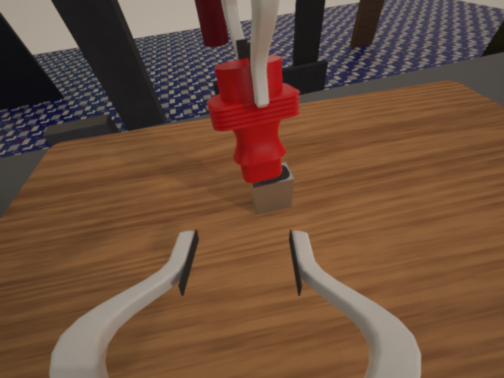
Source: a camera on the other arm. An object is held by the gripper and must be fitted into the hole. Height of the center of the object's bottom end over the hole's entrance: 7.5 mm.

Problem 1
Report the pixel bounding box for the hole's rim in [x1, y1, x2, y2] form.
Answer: [251, 164, 289, 184]

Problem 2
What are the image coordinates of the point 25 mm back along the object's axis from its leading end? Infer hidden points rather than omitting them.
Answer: [258, 146]

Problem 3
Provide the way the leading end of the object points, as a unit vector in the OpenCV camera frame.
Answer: [0.12, 0.78, 0.61]

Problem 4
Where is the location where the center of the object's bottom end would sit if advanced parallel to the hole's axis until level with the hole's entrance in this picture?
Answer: [262, 180]

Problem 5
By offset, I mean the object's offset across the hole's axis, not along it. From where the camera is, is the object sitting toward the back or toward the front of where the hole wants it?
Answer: front

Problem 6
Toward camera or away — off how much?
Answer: 6.6 mm toward the camera.

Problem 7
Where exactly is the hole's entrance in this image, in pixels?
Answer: [270, 174]

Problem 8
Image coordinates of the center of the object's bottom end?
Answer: [261, 174]

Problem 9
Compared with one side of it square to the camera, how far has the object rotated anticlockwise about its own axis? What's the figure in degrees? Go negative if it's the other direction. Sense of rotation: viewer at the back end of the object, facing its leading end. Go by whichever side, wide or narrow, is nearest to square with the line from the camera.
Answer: 11

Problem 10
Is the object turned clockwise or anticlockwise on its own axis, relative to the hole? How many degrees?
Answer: 1° anticlockwise

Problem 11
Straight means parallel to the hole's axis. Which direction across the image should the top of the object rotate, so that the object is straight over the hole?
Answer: Right

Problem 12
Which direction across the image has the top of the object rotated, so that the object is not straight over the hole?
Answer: Left

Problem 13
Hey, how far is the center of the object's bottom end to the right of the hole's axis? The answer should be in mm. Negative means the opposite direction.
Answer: -7.2

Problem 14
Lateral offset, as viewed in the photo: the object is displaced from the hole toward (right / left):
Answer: Left

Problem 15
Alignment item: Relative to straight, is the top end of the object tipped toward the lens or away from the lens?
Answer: The top end is tipped 11° away from the lens.
